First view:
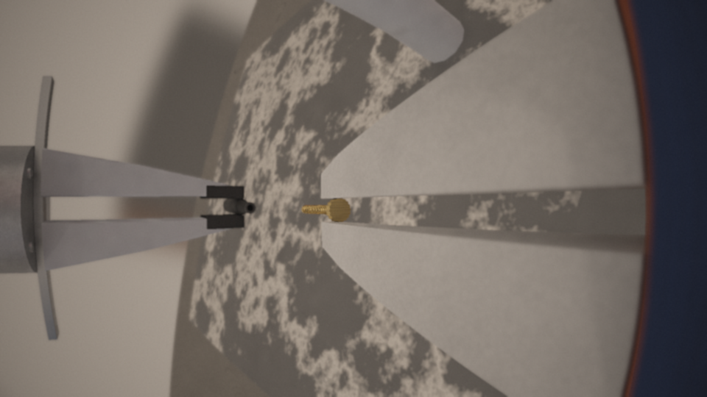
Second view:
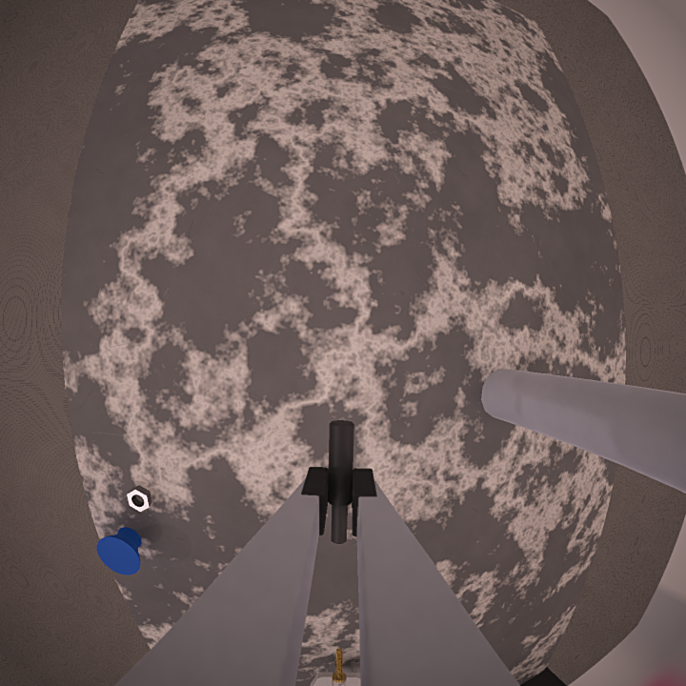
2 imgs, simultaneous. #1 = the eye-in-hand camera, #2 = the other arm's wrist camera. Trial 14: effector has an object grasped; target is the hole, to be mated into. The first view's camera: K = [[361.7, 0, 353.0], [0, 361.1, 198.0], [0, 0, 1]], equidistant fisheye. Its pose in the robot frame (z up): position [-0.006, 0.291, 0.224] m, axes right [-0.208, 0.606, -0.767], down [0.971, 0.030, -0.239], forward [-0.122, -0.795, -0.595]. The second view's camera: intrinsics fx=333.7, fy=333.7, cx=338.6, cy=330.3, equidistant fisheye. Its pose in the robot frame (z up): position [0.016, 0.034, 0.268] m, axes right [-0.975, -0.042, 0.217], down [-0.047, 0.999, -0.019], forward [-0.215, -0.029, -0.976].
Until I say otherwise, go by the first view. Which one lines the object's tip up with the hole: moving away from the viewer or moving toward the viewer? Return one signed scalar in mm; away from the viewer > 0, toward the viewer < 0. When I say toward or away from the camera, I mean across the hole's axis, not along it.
0.0

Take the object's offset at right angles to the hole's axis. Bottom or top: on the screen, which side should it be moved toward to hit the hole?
bottom

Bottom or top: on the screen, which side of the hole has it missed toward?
top

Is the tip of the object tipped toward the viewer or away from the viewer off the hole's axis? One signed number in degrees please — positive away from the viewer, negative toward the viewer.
1.5
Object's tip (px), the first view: (305, 209)
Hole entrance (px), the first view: (250, 207)
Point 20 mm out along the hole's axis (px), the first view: (262, 209)
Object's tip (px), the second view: (339, 649)
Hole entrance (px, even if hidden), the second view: (338, 540)
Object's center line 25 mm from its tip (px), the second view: (339, 678)
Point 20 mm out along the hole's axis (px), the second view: (337, 579)
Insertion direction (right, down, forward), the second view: [0.02, -0.99, 0.11]
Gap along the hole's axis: 68.1 mm
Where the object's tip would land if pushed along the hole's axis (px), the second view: (343, 540)
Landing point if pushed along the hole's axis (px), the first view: (250, 204)
